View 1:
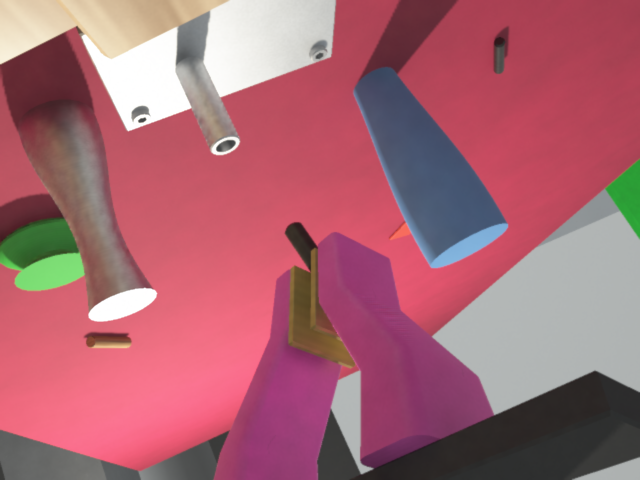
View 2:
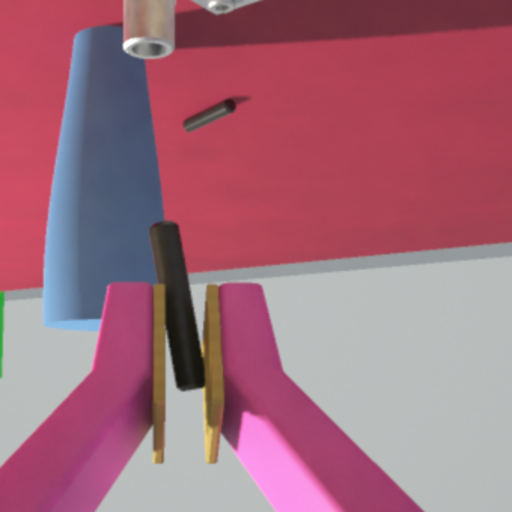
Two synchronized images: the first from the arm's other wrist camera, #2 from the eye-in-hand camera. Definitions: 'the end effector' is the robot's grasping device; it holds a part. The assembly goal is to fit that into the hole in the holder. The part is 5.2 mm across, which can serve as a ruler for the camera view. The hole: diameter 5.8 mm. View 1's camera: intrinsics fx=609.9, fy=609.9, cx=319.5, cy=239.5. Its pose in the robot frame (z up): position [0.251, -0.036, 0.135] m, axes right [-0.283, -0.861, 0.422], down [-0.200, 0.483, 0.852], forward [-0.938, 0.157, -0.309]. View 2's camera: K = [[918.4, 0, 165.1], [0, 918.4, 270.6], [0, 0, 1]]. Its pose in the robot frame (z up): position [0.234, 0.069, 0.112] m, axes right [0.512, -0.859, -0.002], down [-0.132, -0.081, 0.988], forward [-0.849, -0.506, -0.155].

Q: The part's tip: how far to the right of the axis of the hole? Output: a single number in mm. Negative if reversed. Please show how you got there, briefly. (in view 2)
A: Tip at (162, 223), hole at (149, 49)
Gap along the axis ≈ 27.3 mm
Pushed straight in, it lands at (163, 66)
Its miss has a component of 14.1 px to the right
Scale that way ≈ 6.0 px/mm
Offset = 14.1 / 6.0 = 2.4 mm
Final answer: +2.4
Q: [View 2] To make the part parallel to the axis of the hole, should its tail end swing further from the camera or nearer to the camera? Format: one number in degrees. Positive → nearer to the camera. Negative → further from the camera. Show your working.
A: If it were straight, the part would be seen about 78° from end-on
It's seen about 79° from end-on
Its tail end leans 79 - 78 = 1° further from the camera, so its tip points nearer to the camera
Final answer: +1
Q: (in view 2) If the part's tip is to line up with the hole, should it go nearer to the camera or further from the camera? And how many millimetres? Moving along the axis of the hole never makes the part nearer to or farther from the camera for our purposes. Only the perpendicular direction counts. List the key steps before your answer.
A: View 2: tip at (162, 223), hole at (149, 49)
View 1: tip at (291, 226), hole at (225, 146)
Let g be the gap along the axis, d the offset away from view 2's camera, and s the offset to the right in view 2
s ≈ 2.4 mm
In view 2 it looks 27.9 mm out along the axis: 0.92 g + 0.38 d = 27.9
In view 1 it looks 6.6 mm across the axis (right is positive): 0.7 d + 0.72 s = 6.6
Solving: g = 27.5 mm, d = 7.0 mm
Final answer: nearer, 7.0 mm
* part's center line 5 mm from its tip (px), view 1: (301, 241)
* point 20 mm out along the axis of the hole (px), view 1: (255, 208)
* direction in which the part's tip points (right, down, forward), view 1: [-0.52, -0.75, 0.41]
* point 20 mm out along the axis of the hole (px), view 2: (148, 169)
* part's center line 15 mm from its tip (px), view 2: (178, 312)
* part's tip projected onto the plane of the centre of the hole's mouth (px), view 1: (250, 141)
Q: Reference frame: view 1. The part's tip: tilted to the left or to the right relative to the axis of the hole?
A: left
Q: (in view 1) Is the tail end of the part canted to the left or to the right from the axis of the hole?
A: right
